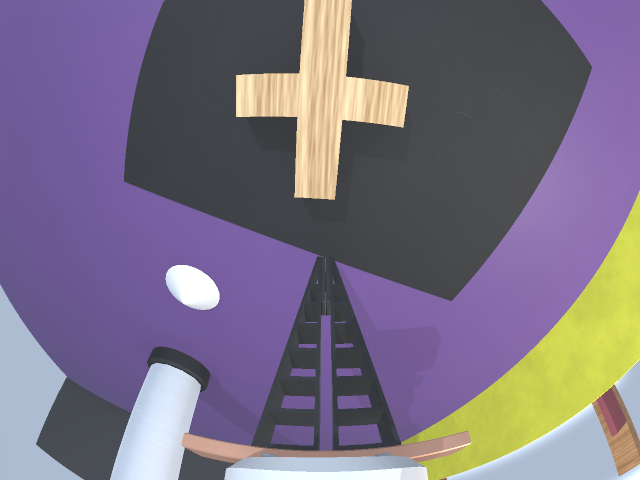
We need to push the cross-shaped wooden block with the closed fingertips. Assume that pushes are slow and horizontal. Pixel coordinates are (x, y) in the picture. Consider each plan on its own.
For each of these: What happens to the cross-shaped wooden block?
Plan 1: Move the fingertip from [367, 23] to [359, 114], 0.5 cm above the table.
It slides, and turns clockwise by about 25° (seen from above).
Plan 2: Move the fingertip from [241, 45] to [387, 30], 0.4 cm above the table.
It slides, and turns clockwise by about 45° (seen from above).
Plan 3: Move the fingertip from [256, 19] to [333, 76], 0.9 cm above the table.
It slides, and turns clockwise by about 20° (seen from above).
